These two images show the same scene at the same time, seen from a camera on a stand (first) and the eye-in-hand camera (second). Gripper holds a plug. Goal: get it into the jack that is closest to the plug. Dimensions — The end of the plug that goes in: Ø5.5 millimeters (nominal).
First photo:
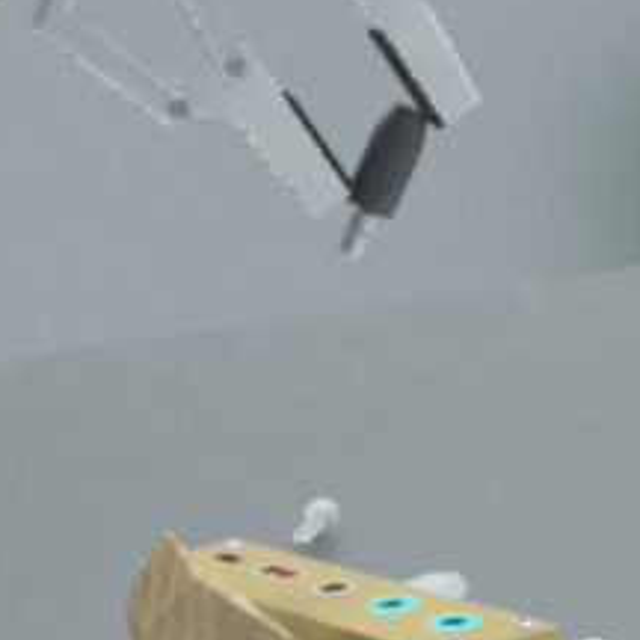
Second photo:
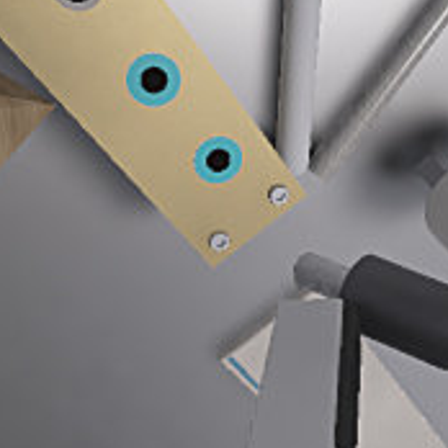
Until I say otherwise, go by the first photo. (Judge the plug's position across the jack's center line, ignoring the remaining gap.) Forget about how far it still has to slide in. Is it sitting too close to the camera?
No

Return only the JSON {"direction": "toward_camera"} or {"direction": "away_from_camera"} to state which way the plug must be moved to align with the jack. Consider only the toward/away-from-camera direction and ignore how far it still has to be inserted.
{"direction": "toward_camera"}

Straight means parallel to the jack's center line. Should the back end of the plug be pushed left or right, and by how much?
Left, 31°

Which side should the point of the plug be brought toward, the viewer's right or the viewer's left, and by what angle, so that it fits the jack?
The viewer's right, 31°
